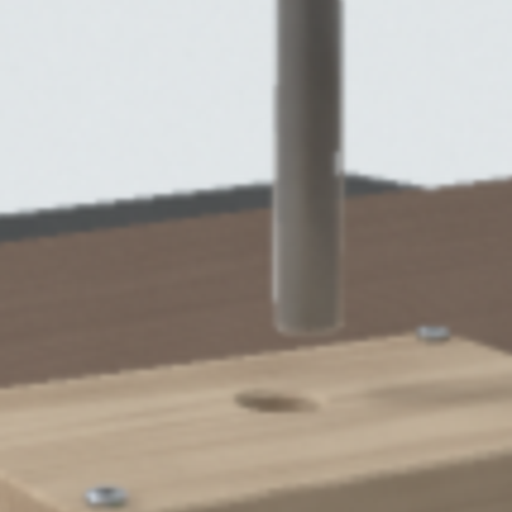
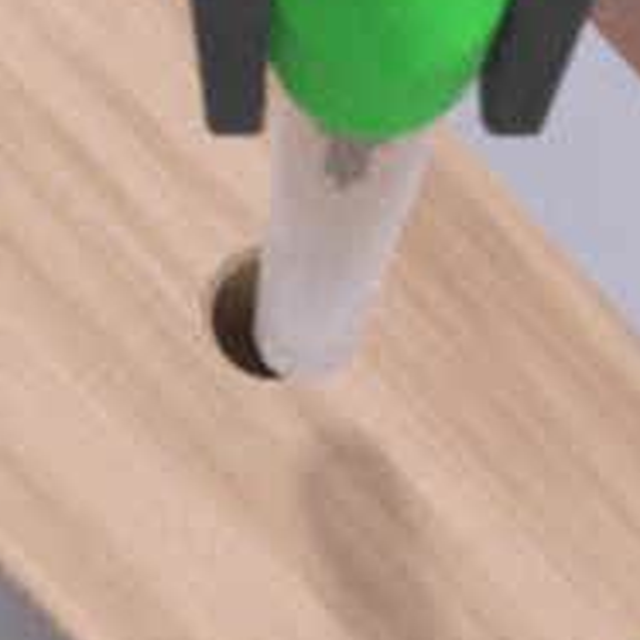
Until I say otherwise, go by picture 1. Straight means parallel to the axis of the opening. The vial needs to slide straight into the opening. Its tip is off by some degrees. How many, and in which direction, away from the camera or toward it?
3 degrees, away from the camera.
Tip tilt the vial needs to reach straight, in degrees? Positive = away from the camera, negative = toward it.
-3°
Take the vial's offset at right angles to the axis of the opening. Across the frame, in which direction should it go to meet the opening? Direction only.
left
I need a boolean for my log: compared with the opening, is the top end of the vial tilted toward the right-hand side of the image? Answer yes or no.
no
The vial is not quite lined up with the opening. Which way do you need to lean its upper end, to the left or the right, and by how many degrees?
To the right, 2°
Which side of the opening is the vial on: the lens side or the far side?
the far side
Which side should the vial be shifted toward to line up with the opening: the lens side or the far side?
the lens side
